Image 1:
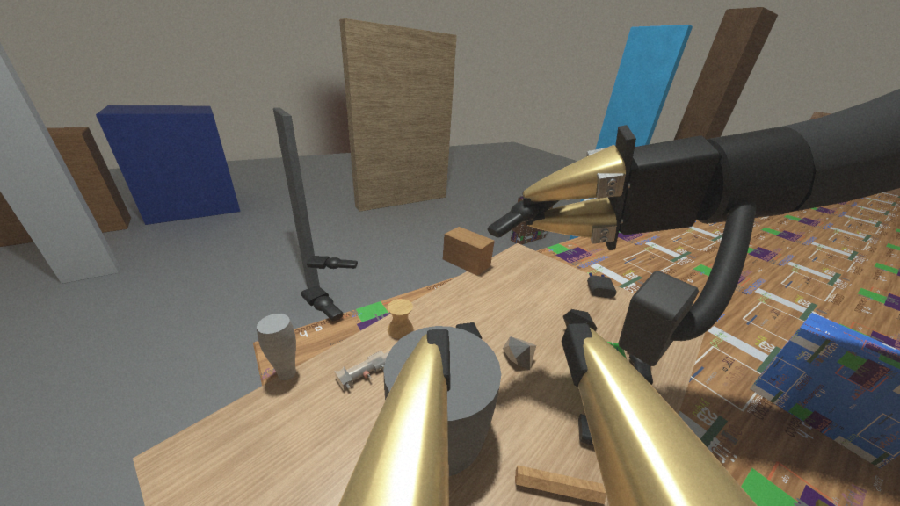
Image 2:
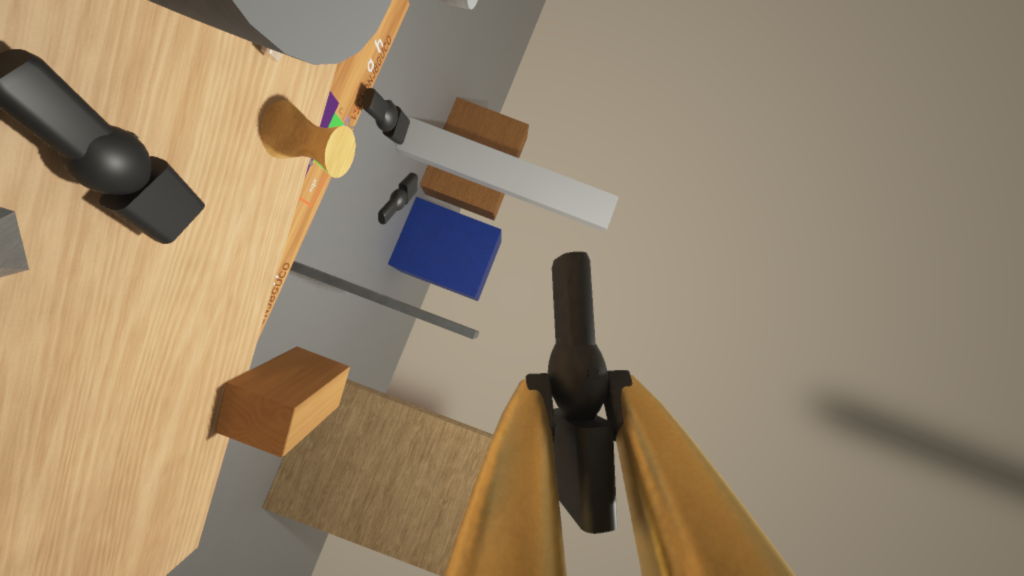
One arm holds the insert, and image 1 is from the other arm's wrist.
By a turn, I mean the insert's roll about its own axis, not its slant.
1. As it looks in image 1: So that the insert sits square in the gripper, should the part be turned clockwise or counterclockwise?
clockwise
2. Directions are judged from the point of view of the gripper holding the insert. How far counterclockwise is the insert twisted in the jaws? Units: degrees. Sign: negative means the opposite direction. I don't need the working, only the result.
-13
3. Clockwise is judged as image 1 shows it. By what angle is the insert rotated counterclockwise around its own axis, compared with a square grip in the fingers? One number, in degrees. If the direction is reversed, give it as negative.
13
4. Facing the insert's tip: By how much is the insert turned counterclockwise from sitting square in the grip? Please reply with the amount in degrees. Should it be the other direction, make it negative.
13
